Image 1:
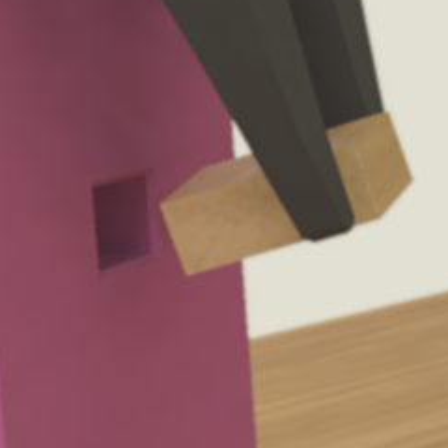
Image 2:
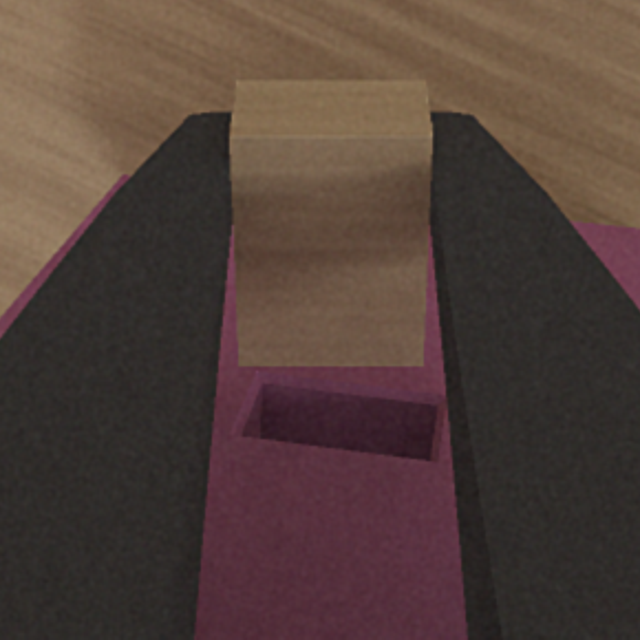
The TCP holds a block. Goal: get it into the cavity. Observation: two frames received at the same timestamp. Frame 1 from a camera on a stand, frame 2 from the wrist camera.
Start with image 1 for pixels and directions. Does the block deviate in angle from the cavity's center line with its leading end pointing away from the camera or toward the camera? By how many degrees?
Away, 1.2°

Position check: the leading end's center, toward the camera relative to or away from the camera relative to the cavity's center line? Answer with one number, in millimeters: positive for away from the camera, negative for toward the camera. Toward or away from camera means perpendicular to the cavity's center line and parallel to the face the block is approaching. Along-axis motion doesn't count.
1.8

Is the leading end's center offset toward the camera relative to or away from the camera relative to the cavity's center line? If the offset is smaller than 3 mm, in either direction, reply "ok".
ok

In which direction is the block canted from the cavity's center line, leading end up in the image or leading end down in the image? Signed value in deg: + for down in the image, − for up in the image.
13.5

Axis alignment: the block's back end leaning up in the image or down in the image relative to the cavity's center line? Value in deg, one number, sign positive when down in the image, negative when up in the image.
-13.5

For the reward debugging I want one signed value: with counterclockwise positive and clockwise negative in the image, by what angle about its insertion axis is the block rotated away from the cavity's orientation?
9.6°

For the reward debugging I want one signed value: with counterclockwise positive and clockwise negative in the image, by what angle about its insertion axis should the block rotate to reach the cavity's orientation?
-9.6°

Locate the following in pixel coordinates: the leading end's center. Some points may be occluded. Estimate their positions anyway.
[194, 220]

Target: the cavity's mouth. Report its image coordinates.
[126, 221]

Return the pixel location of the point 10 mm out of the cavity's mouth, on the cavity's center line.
[192, 219]

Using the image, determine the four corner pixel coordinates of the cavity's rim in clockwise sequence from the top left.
[94, 188], [151, 173], [157, 253], [101, 272]

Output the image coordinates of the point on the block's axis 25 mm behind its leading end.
[353, 173]

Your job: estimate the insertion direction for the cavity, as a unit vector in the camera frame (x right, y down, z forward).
[-0.95, 0.03, 0.31]

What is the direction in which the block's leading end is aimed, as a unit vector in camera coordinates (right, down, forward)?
[-0.91, 0.26, 0.33]

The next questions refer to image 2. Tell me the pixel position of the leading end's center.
[331, 333]

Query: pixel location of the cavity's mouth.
[342, 414]

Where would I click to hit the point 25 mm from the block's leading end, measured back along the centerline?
[331, 146]

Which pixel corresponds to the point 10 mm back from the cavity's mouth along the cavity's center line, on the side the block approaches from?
[346, 333]

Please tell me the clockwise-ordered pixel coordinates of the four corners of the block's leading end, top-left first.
[244, 300], [417, 300], [423, 367], [238, 367]

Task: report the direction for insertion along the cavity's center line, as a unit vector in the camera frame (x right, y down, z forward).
[-0.04, 0.97, 0.23]

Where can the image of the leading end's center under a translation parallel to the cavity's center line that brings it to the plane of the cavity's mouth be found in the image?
[327, 410]

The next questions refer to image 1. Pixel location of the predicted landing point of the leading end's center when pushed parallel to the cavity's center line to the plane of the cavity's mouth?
[131, 223]
